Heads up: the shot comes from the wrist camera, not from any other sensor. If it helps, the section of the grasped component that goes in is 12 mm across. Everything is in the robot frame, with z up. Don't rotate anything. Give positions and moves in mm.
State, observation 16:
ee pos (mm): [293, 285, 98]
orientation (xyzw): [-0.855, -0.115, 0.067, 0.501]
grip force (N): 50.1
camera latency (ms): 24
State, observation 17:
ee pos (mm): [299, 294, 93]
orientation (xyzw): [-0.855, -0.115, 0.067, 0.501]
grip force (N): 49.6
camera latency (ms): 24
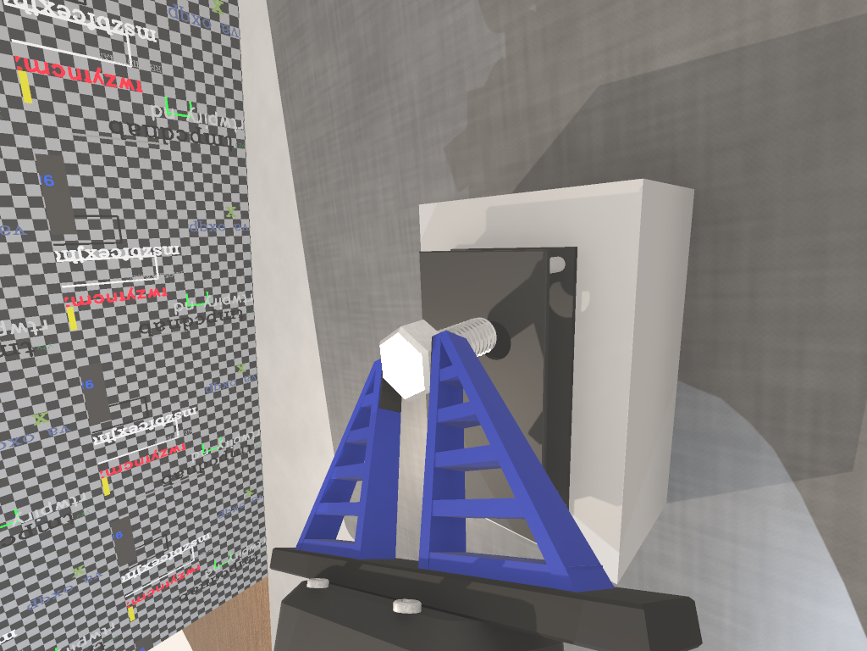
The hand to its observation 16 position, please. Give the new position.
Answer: [293, 285, 98]
